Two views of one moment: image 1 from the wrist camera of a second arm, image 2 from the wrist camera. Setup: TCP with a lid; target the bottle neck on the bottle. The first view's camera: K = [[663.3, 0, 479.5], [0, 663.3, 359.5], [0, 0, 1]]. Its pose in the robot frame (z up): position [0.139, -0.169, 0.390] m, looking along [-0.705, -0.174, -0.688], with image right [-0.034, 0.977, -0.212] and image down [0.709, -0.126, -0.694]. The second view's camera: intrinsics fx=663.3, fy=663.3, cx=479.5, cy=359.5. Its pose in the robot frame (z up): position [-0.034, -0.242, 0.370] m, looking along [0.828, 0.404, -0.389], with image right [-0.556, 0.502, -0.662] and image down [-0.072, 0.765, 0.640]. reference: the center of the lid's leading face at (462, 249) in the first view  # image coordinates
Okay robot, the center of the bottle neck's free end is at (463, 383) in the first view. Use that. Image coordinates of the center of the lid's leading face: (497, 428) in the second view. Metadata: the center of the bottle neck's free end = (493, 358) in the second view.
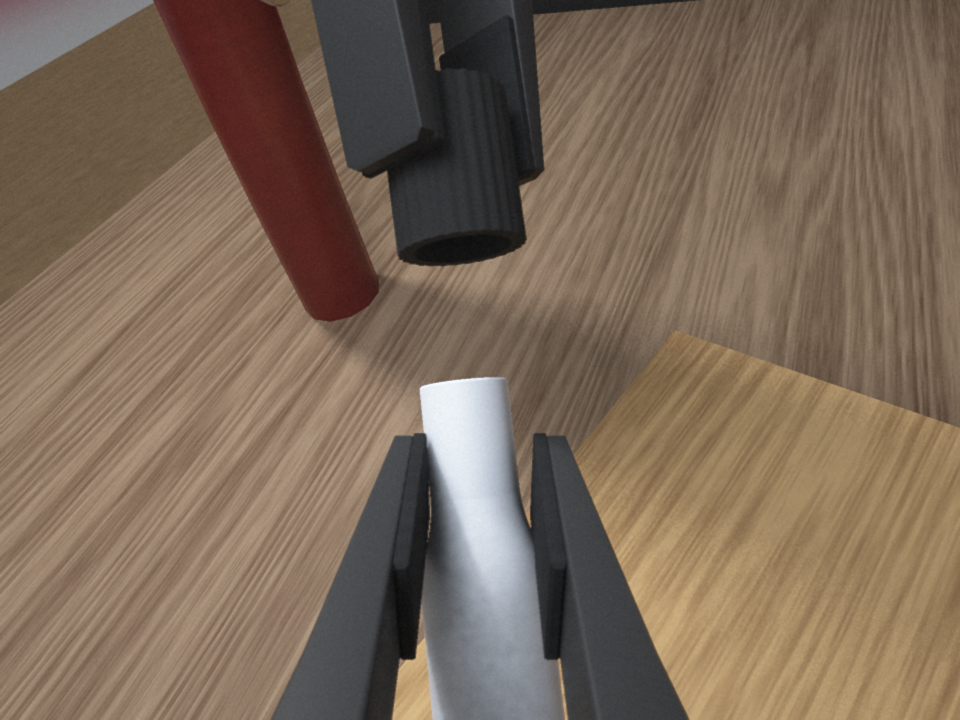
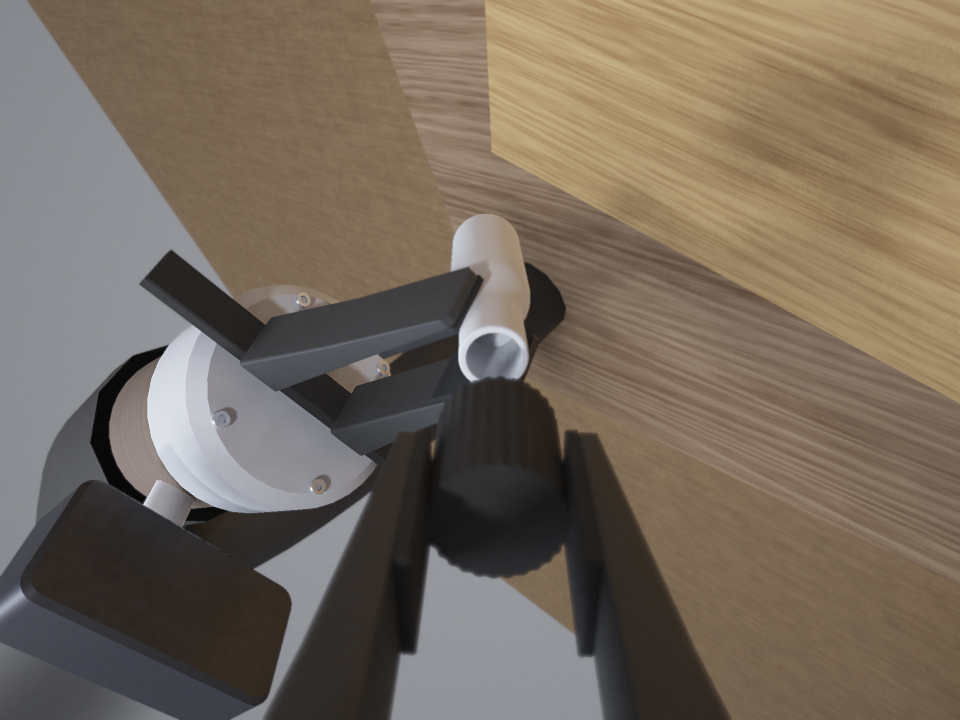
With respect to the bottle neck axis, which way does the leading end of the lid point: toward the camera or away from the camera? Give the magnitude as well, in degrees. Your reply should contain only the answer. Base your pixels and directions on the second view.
0 deg
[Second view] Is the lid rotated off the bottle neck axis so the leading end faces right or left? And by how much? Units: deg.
Right, 2 deg
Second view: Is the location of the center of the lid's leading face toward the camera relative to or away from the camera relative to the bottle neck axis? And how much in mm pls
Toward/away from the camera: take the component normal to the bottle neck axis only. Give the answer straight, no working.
Away, 2.7 mm
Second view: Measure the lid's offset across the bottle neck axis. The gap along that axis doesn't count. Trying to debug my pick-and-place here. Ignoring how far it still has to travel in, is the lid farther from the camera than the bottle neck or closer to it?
Farther
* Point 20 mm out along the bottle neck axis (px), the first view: (450, 256)
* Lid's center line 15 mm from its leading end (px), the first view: (449, 155)
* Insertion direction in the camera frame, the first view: [0.11, 0.99, -0.11]
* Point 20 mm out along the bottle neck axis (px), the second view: (497, 413)
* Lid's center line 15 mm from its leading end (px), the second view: (497, 484)
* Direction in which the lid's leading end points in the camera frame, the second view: [0.02, -0.46, 0.89]
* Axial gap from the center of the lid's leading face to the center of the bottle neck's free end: 20.3 mm
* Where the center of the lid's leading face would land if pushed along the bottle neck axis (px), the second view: (493, 370)
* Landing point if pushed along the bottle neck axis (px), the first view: (476, 380)
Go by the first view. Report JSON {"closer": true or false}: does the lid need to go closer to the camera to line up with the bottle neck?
{"closer": false}
